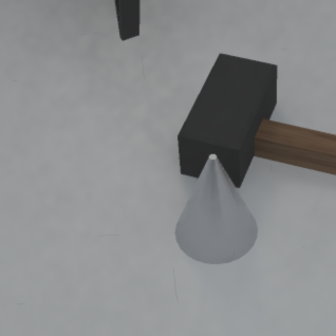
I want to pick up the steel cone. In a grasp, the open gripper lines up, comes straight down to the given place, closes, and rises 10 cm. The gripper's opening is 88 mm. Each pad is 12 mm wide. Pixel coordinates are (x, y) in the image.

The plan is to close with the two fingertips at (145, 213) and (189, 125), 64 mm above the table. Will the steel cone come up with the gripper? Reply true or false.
false
